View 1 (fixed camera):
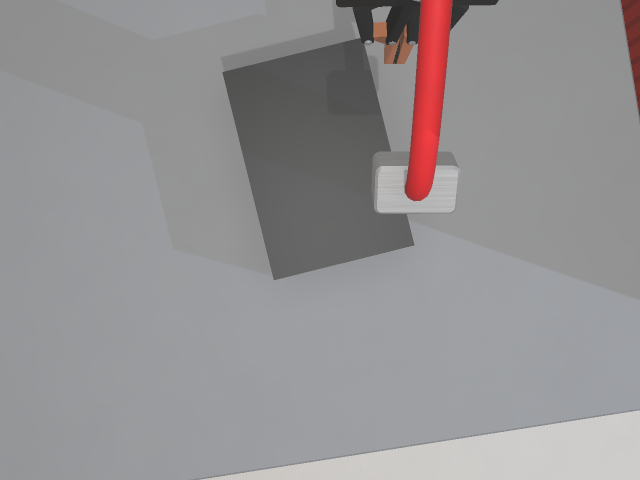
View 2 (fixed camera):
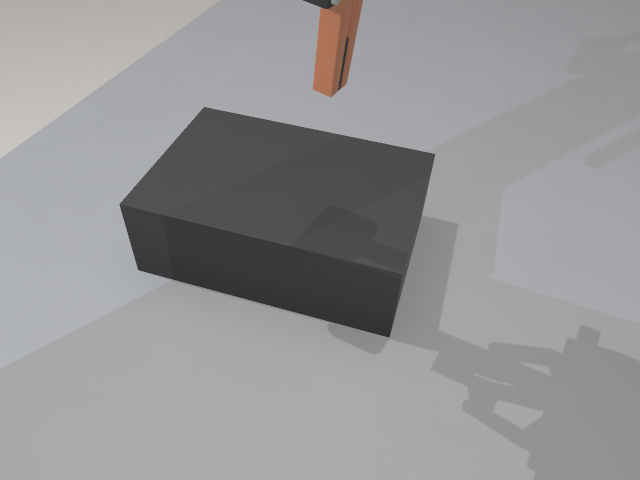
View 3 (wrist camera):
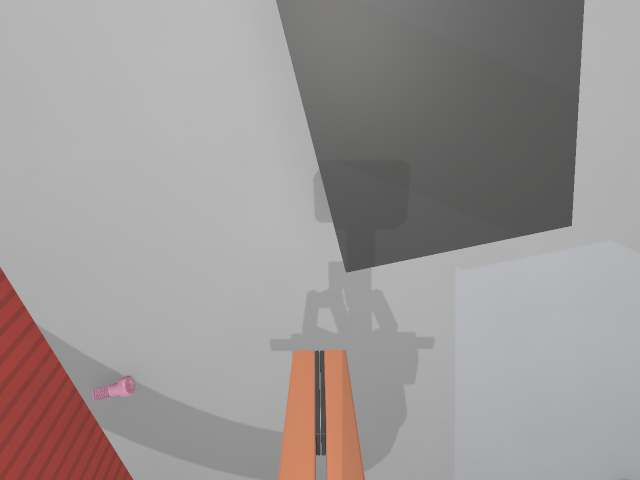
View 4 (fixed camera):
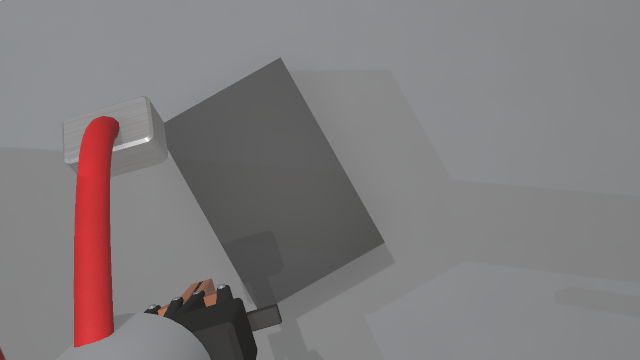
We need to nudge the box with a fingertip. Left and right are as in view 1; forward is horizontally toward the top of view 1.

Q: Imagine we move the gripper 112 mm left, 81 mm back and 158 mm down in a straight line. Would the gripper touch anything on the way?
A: Yes.
